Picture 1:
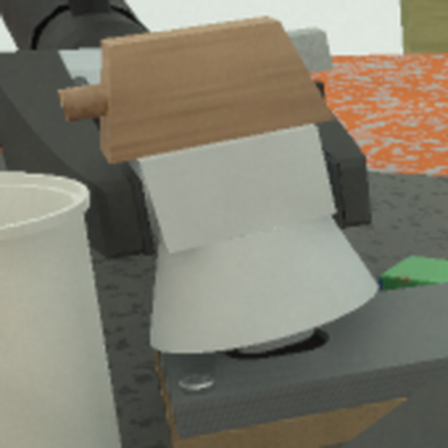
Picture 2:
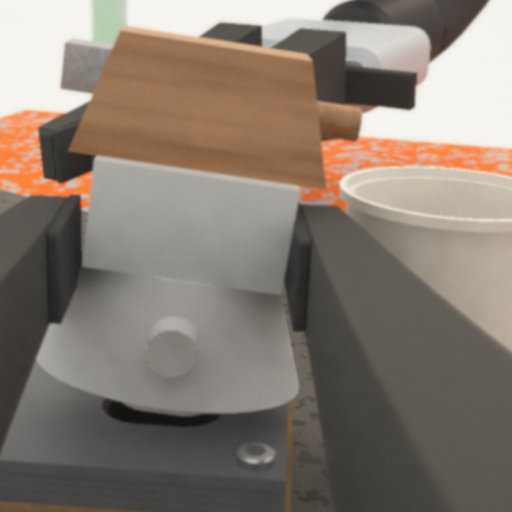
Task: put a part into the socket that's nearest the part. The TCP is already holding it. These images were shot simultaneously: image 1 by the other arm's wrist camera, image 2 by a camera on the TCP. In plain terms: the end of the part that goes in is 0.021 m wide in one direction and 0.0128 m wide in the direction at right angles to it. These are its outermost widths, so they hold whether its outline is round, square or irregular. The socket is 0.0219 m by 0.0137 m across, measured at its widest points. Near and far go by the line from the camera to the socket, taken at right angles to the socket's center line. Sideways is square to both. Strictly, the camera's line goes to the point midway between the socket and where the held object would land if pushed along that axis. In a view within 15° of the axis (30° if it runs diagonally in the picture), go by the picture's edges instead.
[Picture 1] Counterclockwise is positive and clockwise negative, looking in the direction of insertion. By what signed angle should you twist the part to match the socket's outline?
-5°
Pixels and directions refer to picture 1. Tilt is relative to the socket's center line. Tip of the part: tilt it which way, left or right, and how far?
7° to the left
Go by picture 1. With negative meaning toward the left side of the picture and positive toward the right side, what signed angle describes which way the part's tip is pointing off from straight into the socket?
+7°
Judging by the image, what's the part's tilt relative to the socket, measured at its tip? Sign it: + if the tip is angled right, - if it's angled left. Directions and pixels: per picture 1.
7°
